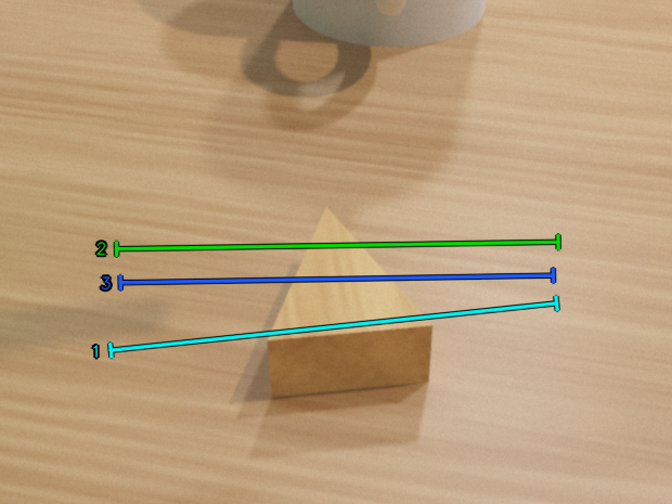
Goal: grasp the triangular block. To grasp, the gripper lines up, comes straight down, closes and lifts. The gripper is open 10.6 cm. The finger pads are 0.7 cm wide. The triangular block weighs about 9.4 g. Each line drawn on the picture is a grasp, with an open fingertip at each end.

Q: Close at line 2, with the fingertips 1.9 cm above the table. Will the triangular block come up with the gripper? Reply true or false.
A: false
